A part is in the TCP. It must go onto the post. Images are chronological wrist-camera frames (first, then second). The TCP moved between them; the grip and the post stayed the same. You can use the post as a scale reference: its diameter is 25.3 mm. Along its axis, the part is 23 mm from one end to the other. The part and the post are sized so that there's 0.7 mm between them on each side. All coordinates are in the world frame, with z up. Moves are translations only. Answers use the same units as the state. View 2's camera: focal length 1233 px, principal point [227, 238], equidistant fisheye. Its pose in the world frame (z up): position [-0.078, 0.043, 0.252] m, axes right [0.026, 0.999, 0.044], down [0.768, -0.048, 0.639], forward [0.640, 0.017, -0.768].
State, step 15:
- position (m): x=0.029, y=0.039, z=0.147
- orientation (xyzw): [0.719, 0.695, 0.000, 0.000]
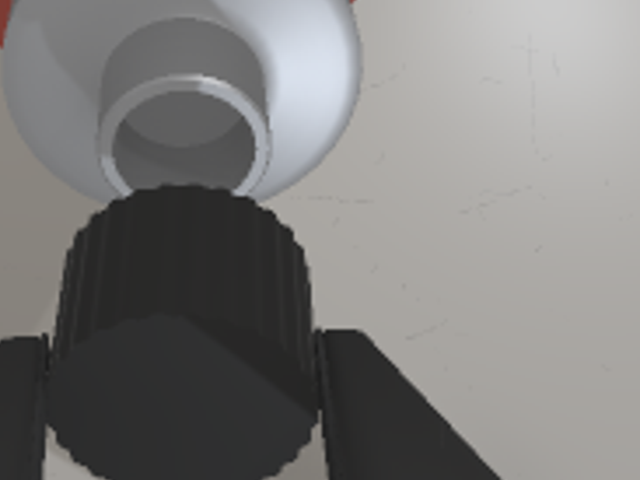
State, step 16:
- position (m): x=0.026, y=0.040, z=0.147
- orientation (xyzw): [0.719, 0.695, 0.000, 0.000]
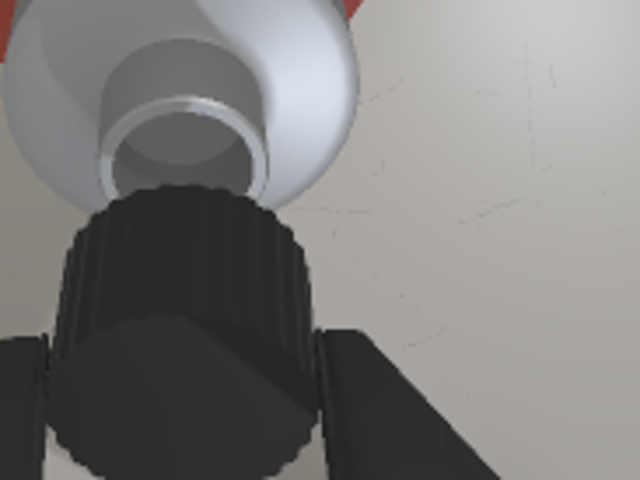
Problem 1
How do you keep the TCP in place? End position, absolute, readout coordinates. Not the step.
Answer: x=0.026, y=0.040, z=0.147
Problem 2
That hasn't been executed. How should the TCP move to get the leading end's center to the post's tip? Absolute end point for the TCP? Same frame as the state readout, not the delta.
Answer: x=0.028, y=0.040, z=0.121
